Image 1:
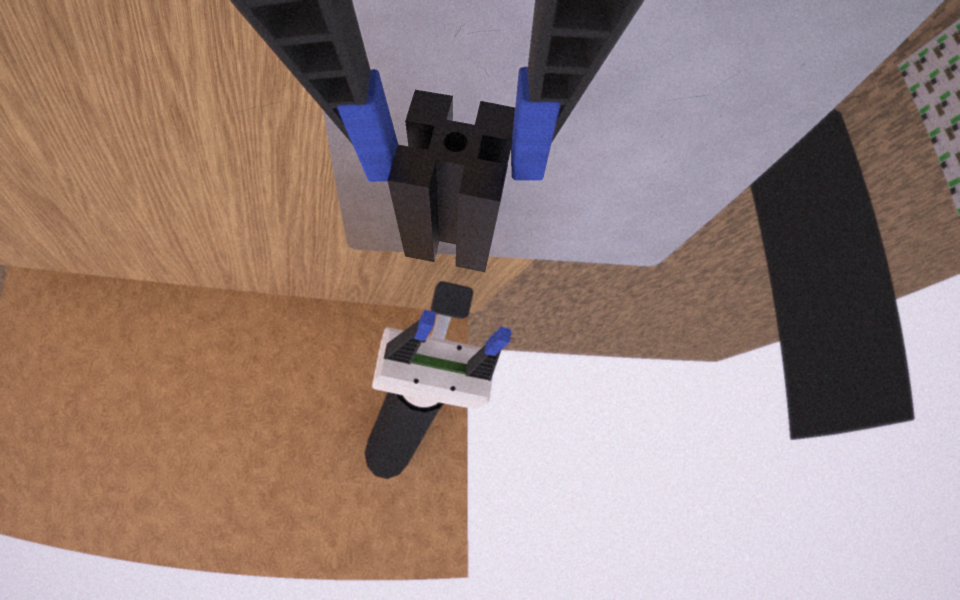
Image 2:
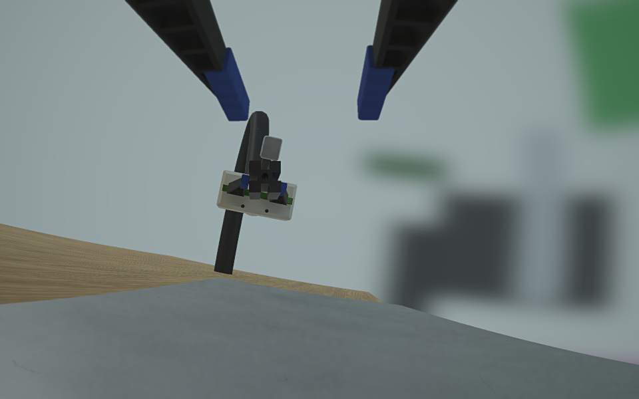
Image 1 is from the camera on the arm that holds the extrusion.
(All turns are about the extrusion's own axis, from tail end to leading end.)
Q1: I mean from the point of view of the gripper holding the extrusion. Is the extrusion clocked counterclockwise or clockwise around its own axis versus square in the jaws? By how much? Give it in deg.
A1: Clockwise, 11 degrees
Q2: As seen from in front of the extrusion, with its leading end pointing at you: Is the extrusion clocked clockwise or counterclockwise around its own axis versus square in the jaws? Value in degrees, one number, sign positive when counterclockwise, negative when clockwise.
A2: +11
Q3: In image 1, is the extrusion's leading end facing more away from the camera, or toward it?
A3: Away
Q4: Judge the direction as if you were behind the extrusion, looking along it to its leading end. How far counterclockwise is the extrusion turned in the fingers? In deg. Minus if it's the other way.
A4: -11
